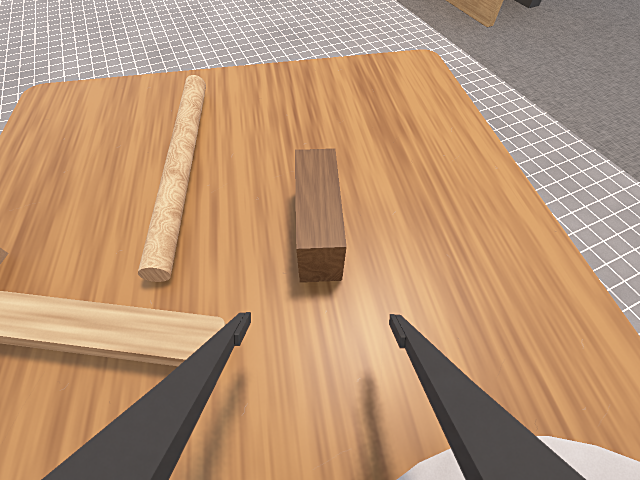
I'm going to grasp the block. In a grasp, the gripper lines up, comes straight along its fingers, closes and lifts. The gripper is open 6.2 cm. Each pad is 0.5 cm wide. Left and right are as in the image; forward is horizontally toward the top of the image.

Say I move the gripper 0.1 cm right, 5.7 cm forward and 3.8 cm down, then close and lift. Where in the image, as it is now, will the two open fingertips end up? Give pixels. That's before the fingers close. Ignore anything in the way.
(272, 253) and (369, 254)

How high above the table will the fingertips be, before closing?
0.9 cm

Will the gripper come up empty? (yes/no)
no

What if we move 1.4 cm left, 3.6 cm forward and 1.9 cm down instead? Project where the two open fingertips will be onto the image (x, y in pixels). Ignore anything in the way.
(239, 267) and (351, 268)

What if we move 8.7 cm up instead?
(189, 181) and (454, 184)

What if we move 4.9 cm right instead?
(360, 317) and (498, 319)

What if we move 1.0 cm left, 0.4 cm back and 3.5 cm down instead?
(242, 348) and (359, 350)

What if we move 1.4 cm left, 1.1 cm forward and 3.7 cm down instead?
(239, 322) and (350, 324)
